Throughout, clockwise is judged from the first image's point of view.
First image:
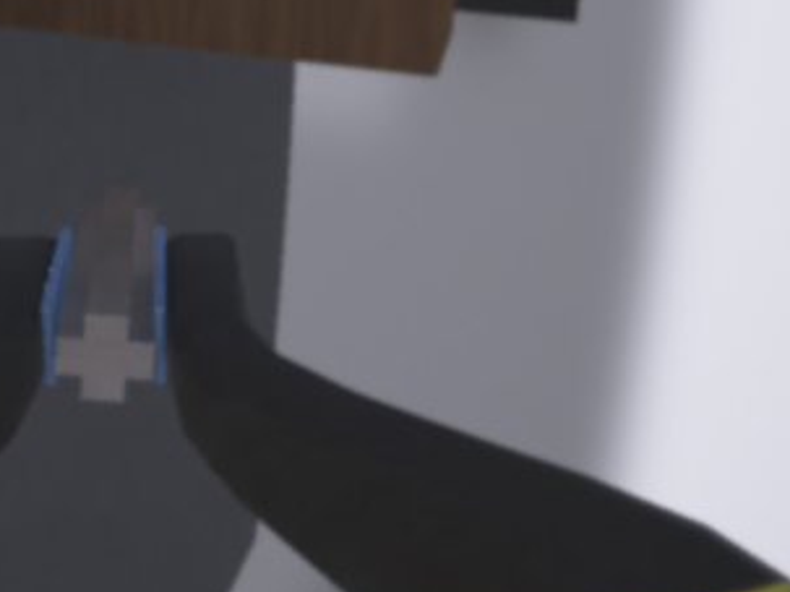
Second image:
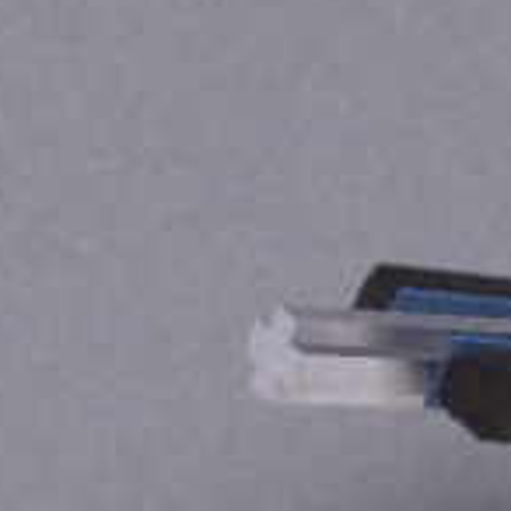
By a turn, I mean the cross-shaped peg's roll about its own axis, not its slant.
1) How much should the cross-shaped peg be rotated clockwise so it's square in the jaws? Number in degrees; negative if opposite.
-5
